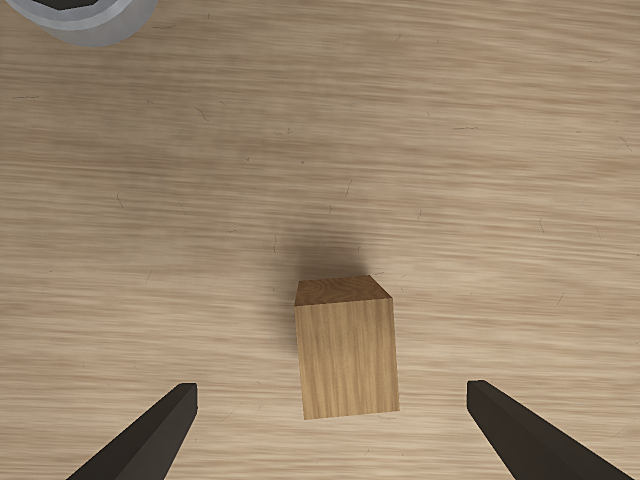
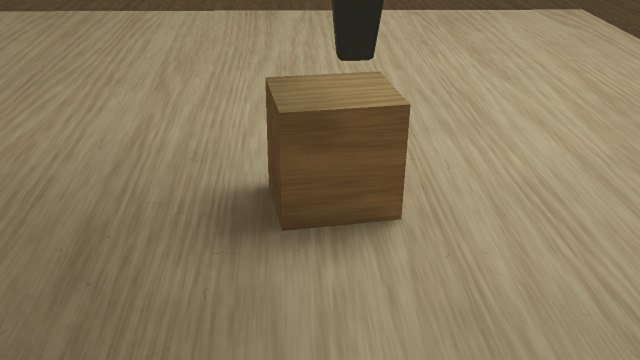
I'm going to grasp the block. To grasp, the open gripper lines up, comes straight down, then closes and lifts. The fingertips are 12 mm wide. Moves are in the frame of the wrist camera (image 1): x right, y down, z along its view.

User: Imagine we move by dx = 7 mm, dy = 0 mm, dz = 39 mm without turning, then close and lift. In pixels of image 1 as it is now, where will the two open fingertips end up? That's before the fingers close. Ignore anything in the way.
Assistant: (241, 356) and (442, 355)

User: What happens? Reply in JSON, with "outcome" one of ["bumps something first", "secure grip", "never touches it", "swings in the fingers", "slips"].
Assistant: {"outcome": "secure grip"}
